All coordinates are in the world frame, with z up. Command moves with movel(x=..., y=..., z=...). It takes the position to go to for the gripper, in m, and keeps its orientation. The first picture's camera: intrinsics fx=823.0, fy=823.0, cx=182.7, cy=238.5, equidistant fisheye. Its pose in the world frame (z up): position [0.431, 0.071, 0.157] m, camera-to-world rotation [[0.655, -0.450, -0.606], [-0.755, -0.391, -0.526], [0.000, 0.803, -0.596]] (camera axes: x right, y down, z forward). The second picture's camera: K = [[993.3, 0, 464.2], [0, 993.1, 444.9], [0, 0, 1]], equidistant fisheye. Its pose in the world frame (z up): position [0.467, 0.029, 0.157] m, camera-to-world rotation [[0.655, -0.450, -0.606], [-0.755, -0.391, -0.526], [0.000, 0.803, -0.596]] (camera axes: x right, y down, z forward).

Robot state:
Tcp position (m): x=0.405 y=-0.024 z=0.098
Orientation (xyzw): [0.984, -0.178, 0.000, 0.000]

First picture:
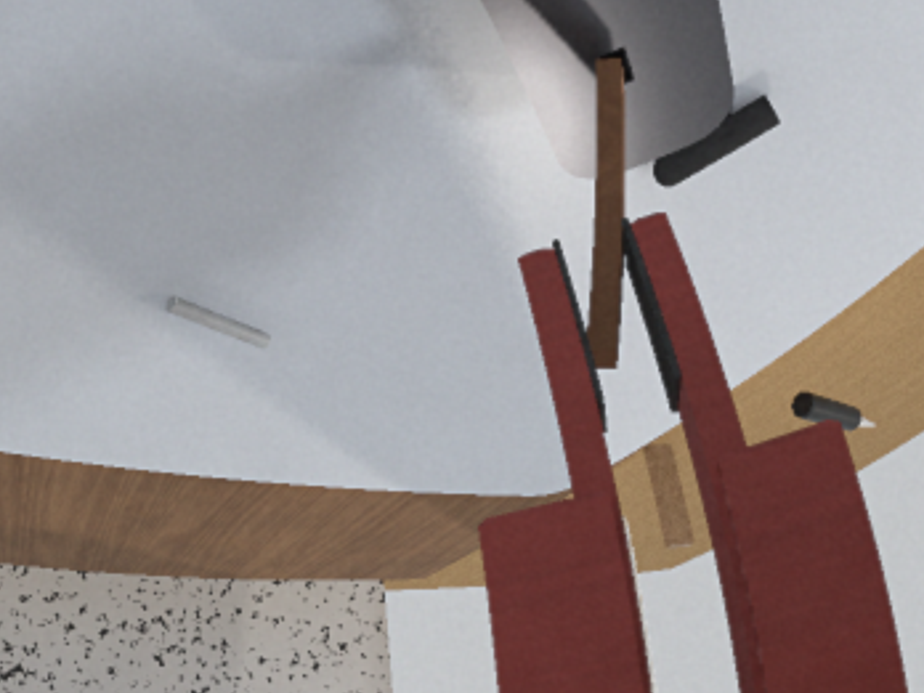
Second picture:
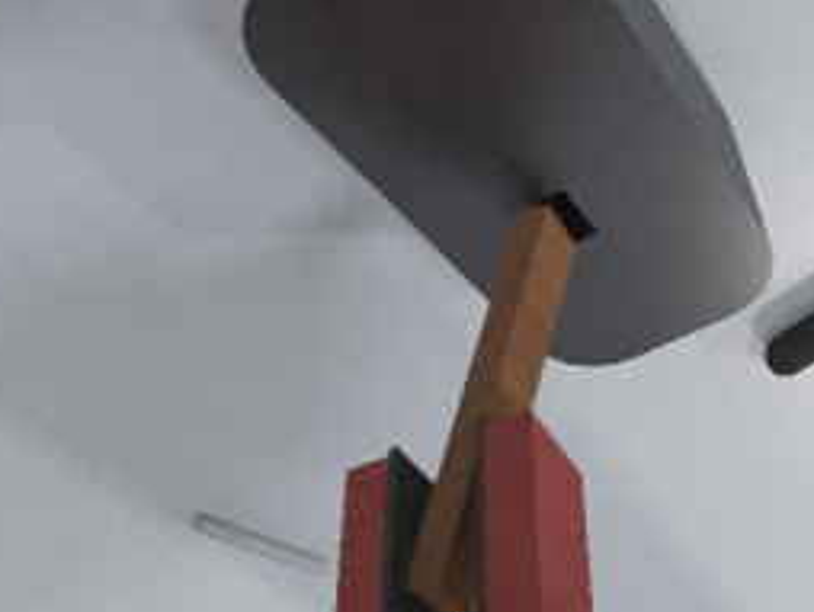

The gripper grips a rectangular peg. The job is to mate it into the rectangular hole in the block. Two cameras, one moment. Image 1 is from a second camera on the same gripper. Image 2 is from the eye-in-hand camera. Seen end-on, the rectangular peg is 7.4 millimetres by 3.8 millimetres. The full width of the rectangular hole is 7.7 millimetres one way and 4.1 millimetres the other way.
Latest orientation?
[0.984, -0.178, 0.000, 0.000]

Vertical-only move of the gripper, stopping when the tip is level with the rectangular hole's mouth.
movel(x=0.405, y=-0.024, z=0.096)

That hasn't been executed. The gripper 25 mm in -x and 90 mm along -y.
movel(x=0.380, y=-0.114, z=0.098)
